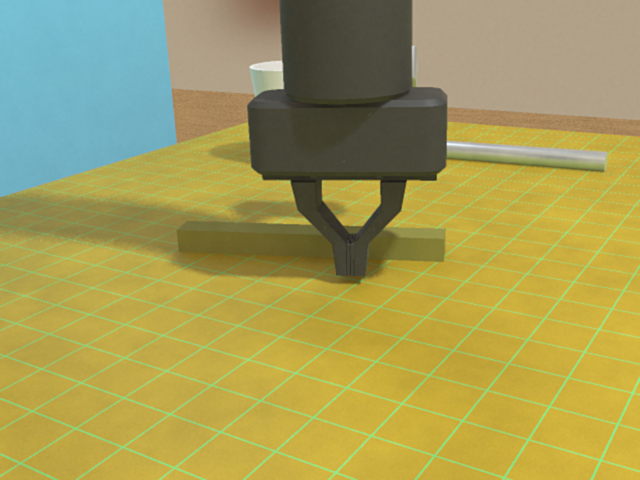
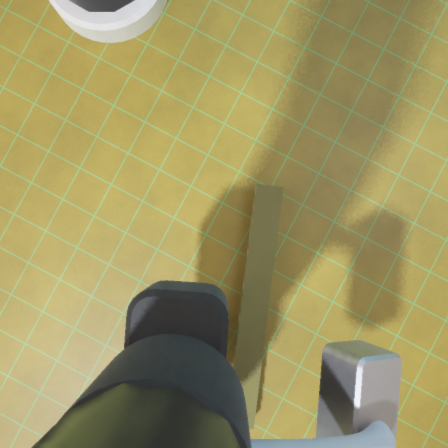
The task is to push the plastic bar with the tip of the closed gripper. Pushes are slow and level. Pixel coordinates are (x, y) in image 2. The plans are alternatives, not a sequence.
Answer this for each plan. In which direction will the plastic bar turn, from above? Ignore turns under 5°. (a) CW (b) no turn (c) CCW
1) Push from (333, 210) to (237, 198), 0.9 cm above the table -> c
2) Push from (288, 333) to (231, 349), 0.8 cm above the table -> a
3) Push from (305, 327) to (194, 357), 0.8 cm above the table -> a
